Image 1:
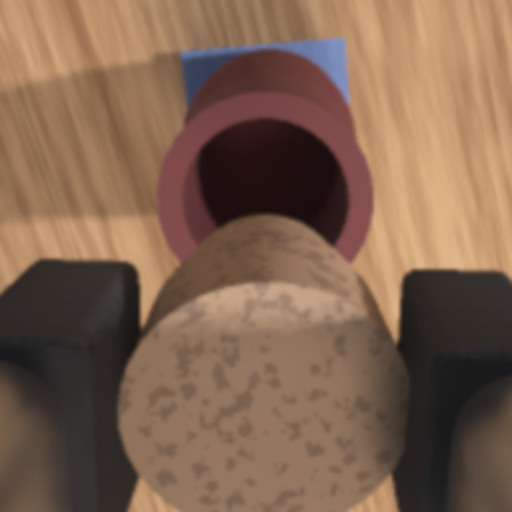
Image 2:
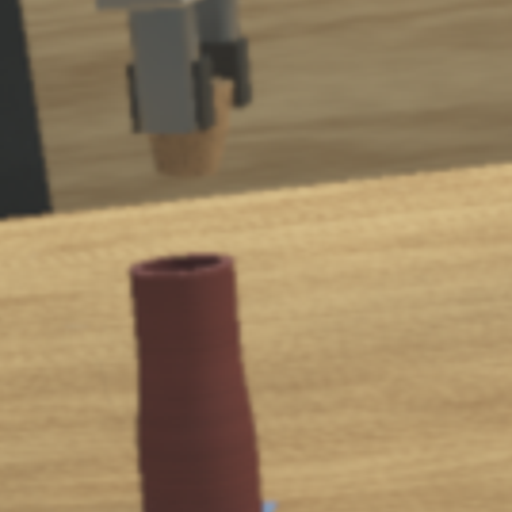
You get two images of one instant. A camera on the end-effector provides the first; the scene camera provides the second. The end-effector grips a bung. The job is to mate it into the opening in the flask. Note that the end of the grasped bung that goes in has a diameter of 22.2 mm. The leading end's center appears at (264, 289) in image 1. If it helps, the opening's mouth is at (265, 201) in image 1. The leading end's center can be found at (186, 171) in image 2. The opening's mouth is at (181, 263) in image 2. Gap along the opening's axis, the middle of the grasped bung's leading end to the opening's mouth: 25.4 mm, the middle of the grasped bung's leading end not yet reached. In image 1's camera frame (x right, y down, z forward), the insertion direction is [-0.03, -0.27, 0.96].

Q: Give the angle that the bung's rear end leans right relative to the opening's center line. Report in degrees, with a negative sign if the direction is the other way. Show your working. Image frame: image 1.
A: Leading end at (264, 289)
20 mm back along its center line: (266, 388)
If it were straight, that would be at (260, 366)
The difference has a component of 5.7 px right
At about 11.9 px/mm, that's 5.7 / 11.9 = 0.5 mm
Its rear end leans asin(0.5 / 20) = 1° that way, so its leading end points left
Answer: 1
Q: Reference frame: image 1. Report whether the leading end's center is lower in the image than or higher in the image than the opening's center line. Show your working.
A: Leading end at (264, 289), opening at (265, 201)
Gap along the axis ≈ 25.4 mm
Pushed straight in, it lands at (267, 228)
Its miss has a component of 26.9 px toward the bottom of the picture
Scale that way ≈ 7.11 px/mm
Offset = 26.9 / 7.11 = 3.8 mm
Answer: lower
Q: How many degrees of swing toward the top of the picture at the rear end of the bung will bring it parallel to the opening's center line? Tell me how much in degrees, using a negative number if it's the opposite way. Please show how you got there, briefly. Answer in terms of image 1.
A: Leading end at (264, 289)
20 mm back along its center line: (266, 388)
If it were straight, that would be at (260, 366)
The difference has a component of 22.2 px toward the bottom of the picture
At about 10.9 px/mm, that's 22.2 / 10.9 = 2.0 mm
Its rear end leans asin(2.0 / 20) = 6° that way, so its leading end points toward the top of the picture
Answer: 6
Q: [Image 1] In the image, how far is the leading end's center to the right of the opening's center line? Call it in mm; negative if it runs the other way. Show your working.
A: Leading end at (264, 289), opening at (265, 201)
Gap along the axis ≈ 25.4 mm
Pushed straight in, it lands at (267, 228)
Its miss has a component of 1.1 px right
Scale that way ≈ 7.32 px/mm
Offset = 1.1 / 7.32 = 0.2 mm
Answer: 0.2
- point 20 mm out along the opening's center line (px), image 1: (263, 241)
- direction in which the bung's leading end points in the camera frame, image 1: [-0.05, -0.37, 0.93]
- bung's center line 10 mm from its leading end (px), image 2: (187, 135)
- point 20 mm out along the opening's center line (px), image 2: (175, 192)
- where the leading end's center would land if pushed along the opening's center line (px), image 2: (194, 263)
